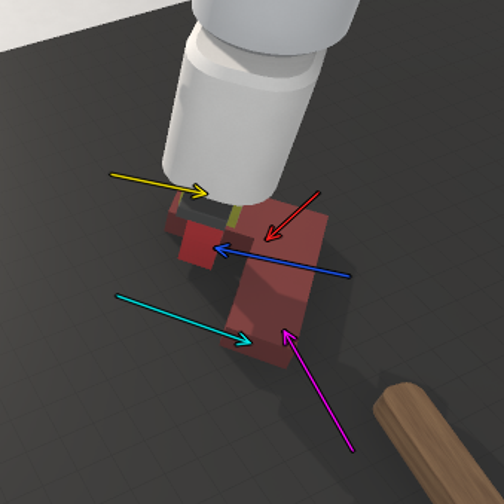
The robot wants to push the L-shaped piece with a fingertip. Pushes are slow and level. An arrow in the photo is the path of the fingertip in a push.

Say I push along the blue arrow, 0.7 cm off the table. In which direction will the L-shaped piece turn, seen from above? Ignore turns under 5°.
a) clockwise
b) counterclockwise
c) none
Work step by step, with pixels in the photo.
The push goes from (349, 276) to (215, 248).
In the photo, it goes mostly left.
The center of mass is at (254, 255).
The push's line passes through the center of mass.
Pushing left, through the center of mass, slides it with almost no turn.
Answer: c
